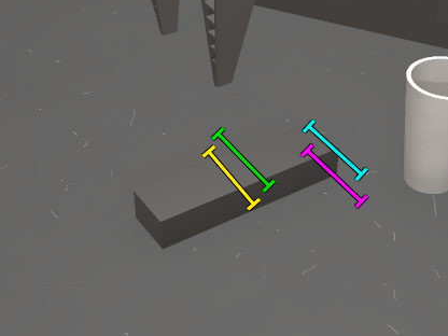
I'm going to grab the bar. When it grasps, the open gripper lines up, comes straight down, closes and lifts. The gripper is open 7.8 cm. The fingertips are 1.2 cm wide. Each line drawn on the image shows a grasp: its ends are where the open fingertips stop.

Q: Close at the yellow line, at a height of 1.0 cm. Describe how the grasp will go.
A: It's held firmly, and lifts cleanly.
